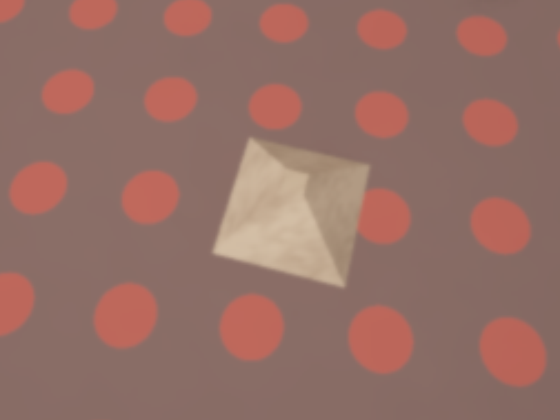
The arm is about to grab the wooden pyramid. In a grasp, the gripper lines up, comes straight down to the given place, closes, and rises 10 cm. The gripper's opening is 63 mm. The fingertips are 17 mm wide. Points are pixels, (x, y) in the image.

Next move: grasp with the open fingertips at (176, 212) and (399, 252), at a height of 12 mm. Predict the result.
It slips out of the fingers as they lift.
